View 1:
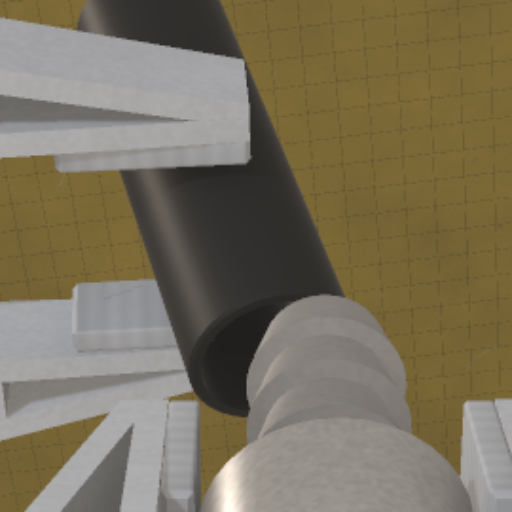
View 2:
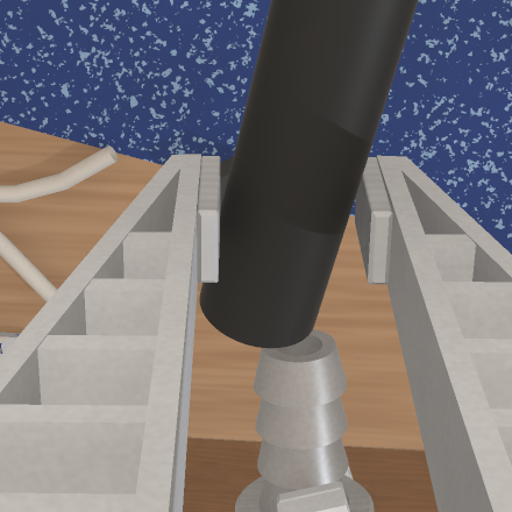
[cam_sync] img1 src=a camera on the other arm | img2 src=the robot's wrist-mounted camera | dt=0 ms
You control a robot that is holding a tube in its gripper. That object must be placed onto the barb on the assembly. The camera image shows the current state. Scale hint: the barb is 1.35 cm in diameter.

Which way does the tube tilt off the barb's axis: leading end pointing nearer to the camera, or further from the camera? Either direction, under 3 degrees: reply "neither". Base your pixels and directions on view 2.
Further

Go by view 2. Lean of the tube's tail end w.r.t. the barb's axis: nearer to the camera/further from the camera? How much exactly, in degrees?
Nearer, 14 degrees

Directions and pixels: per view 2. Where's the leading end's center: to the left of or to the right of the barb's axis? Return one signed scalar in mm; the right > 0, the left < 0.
-5.6

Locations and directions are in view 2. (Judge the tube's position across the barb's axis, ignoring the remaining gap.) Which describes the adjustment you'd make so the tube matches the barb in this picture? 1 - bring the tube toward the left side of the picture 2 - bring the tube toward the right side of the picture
2

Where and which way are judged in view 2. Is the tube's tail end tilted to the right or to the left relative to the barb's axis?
Right

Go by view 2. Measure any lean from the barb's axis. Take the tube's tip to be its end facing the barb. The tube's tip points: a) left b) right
a

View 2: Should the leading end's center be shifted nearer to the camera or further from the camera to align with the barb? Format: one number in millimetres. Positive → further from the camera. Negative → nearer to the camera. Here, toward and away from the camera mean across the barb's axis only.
4.4

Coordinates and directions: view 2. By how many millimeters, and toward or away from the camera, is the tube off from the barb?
4.4 mm toward the camera.

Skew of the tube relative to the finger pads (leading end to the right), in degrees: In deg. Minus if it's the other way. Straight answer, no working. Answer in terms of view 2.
-11
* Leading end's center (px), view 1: [274, 357]
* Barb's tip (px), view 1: [323, 348]
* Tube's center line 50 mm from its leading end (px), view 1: [154, 37]
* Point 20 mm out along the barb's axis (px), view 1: [317, 240]
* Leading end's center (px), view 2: [257, 308]
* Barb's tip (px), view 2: [298, 344]
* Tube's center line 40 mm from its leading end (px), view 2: [328, 54]
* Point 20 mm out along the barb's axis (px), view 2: [294, 213]
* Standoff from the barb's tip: 7.9 mm
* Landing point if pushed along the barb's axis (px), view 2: [259, 360]
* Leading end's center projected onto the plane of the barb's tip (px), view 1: [275, 404]

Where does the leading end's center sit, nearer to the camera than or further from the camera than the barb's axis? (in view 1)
Further

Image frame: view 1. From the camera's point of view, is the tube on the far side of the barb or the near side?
The far side
